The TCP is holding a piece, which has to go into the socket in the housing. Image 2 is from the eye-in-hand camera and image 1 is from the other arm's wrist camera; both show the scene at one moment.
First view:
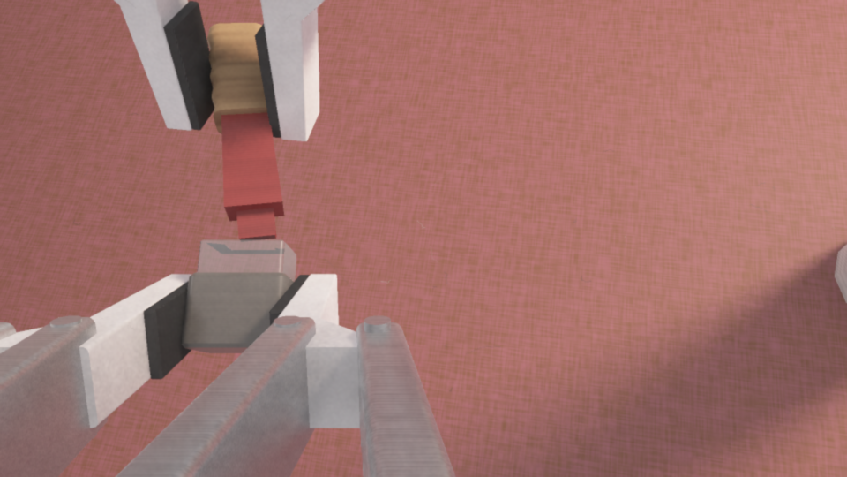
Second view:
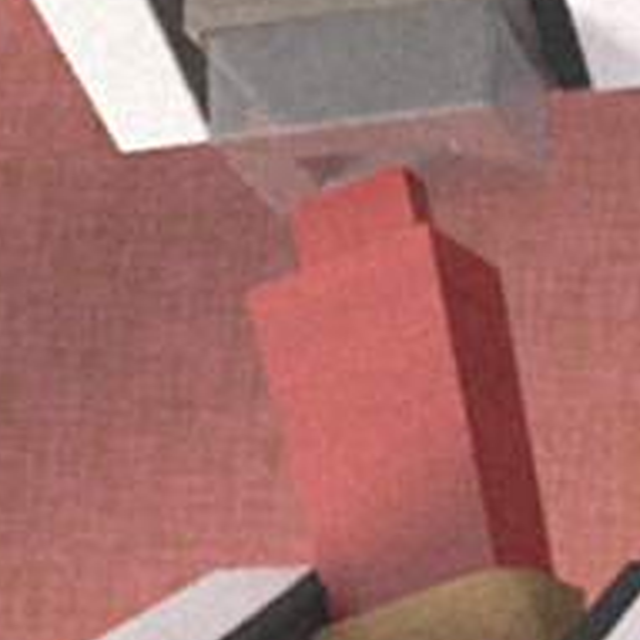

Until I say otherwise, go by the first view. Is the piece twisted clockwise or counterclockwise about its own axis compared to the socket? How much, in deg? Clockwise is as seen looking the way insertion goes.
Counterclockwise, 11 deg
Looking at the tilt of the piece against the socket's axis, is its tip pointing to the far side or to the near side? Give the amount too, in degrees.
Near side, 4 deg
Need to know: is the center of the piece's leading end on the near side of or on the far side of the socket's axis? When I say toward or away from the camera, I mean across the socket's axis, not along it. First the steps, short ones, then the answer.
The first view: tip at (258, 238), socket at (250, 247)
The second view: tip at (356, 190), socket at (385, 165)
Let g be the gap along the axis, d the offset away from the first view's camera, and s the offset to the right in the first view
s ≈ 1.5 mm
In the first view it looks 2.2 mm out along the axis: 0.97 g - 0.25 d = 2.2
In the second view it looks -1.9 mm across the axis (right is positive): 0.59 d - 0.81 s = -1.9
Solving: g = 2.0 mm, d = -1.2 mm
Answer: Near side
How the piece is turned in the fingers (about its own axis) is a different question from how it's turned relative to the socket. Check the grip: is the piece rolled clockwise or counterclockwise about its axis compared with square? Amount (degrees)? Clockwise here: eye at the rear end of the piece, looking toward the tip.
Counterclockwise, 11 deg
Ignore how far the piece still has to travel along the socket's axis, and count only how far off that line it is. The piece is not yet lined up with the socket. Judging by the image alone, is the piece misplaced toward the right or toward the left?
Toward the right
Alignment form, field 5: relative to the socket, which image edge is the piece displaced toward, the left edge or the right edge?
Right edge
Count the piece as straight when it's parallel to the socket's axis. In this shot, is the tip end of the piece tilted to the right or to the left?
It's tilted to the right.
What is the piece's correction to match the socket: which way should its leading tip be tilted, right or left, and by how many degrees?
Left, 9 degrees
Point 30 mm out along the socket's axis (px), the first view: (261, 131)
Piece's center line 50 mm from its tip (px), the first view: (241, 56)
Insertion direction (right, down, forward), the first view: [0.00, 0.96, -0.27]
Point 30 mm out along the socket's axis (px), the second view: (395, 592)
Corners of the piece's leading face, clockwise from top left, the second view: (292, 204), (398, 162), (420, 176), (315, 218)
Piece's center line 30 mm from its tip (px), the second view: (447, 606)
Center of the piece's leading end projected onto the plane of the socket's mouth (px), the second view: (356, 164)
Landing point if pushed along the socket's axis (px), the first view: (257, 246)
